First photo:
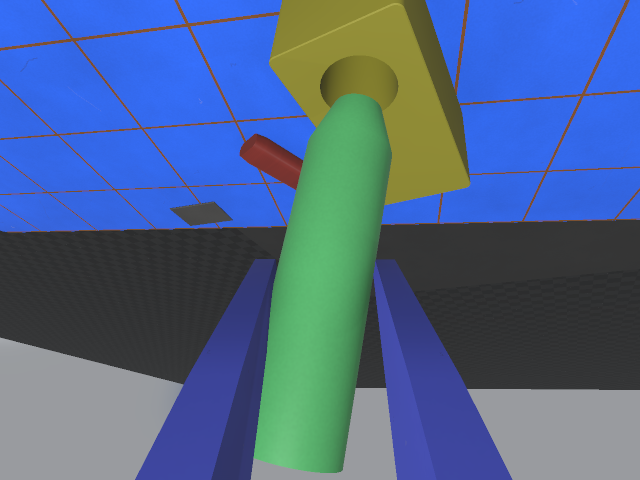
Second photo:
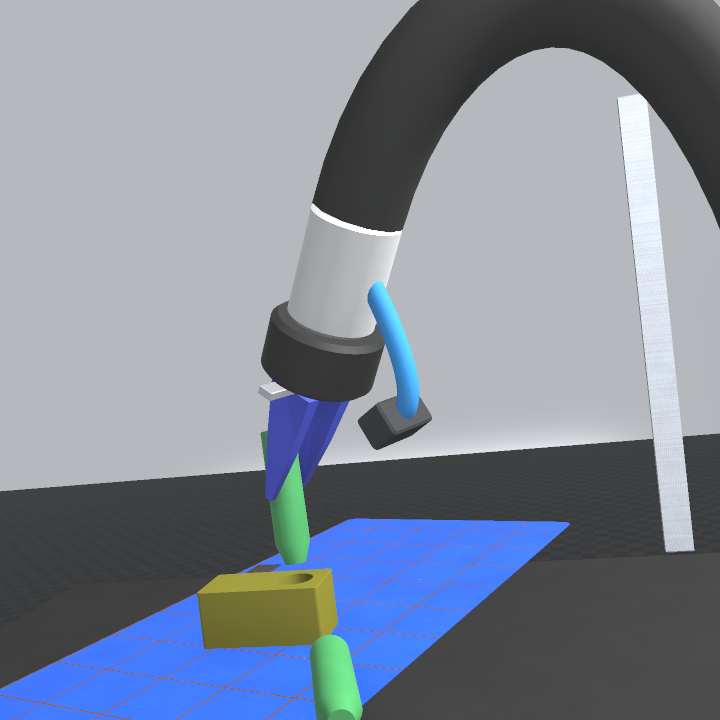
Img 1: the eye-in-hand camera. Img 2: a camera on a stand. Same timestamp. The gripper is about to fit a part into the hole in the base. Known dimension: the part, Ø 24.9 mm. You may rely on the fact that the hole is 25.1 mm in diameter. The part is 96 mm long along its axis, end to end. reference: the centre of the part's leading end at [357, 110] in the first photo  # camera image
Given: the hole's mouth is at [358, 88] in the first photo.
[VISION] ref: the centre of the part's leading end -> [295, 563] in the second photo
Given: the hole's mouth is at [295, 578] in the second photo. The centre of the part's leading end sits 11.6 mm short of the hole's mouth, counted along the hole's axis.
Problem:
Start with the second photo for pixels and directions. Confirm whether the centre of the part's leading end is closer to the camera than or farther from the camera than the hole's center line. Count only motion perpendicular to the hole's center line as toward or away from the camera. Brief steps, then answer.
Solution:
The second photo: leading end at [295, 563], hole at [295, 578]
The first photo: leading end at [357, 110], hole at [358, 88]
Let g be the gap along the axis, d the offset away from the second photo's camera, and s the offset to the right in the second photo
s ≈ 1.4 mm
In the second photo it looks 10.8 mm out along the axis: 0.96 g + 0.27 d = 10.8
In the first photo it looks 0.0 mm across the axis (right is positive): -0.71 d - 0.71 s = 0.0
Solving: g = 11.6 mm, d = -1.4 mm
Answer: Closer

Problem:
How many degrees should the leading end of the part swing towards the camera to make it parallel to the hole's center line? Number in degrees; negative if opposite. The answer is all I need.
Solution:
-11
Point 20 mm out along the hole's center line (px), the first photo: [356, 135]
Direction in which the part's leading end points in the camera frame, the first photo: [0.20, -0.92, 0.34]
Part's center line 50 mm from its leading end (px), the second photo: [286, 492]
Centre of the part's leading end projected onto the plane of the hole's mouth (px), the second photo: [297, 579]
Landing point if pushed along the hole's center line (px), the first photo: [359, 83]
